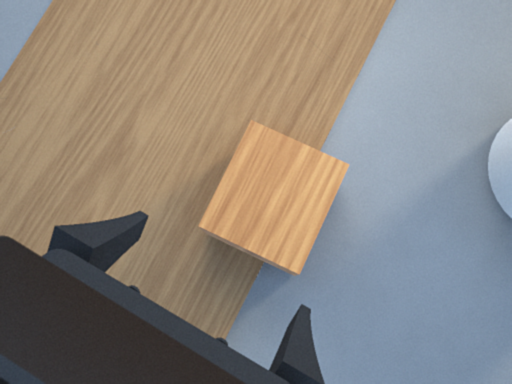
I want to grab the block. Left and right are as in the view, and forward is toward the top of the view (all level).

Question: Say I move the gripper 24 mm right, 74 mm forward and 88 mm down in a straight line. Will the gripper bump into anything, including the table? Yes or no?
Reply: Yes
